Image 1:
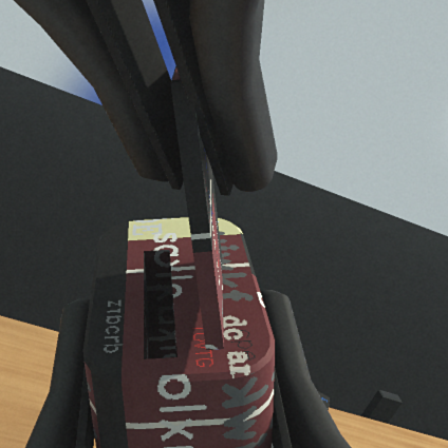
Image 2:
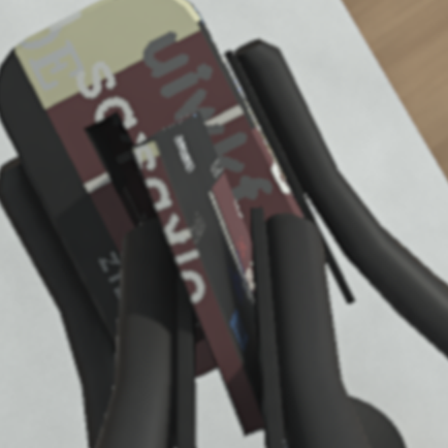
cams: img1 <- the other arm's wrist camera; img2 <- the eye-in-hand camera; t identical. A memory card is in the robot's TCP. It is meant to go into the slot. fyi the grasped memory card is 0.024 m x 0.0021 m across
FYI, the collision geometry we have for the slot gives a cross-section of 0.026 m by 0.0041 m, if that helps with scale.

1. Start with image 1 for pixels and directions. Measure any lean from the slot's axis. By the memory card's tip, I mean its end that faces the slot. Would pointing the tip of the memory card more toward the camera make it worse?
Yes

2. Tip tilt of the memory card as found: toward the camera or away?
As found, the tip is tilted 4° toward the camera.

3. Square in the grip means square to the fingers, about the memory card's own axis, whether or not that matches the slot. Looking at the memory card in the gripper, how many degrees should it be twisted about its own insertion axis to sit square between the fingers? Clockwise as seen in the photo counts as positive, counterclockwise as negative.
19°

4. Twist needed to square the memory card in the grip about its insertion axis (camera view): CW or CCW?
CW

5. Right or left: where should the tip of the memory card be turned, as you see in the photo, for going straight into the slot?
left

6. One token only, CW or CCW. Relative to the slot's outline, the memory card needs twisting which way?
CCW

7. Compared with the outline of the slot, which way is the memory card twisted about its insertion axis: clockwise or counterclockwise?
It's twisted clockwise.

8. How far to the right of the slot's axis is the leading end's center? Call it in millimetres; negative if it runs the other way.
7.7

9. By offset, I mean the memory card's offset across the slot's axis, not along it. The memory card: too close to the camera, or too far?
Too close
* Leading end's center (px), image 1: (214, 297)
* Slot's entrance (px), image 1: (158, 297)
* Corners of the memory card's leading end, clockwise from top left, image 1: (208, 256), (221, 255), (224, 350), (206, 351)
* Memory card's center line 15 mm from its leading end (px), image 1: (202, 194)
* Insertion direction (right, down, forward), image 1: [0.05, 0.90, 0.44]
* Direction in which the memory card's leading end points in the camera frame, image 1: [0.14, 0.92, 0.38]
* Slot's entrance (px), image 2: (156, 227)
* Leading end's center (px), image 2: (232, 220)
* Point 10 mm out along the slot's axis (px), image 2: (152, 247)
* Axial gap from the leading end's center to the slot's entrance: 1.4 mm
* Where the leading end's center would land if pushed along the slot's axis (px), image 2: (232, 218)
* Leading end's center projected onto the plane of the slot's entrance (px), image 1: (215, 305)
